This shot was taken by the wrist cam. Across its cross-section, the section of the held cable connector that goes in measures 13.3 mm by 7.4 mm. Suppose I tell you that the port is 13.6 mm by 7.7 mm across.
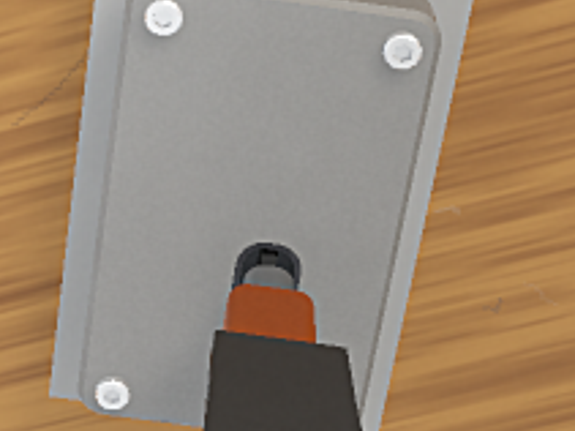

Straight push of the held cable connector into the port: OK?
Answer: Yes. It's lined up and straight, so guide it straight in.

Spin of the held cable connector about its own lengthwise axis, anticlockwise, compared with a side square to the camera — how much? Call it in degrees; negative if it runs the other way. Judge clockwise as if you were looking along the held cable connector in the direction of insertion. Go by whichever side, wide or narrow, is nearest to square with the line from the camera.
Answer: -9

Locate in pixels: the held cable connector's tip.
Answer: (264, 304)

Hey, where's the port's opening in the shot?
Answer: (264, 289)

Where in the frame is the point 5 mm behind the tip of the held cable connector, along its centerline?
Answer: (264, 325)

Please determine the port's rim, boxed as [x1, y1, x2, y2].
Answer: [235, 248, 294, 328]

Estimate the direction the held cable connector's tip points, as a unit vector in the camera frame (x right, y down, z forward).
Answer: [0.02, -0.32, 0.95]

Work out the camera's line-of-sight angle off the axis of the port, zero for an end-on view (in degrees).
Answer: 33

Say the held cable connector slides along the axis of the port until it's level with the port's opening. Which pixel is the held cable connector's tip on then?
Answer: (264, 288)

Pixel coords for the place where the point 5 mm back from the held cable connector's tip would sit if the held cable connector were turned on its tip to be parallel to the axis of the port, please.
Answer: (264, 325)
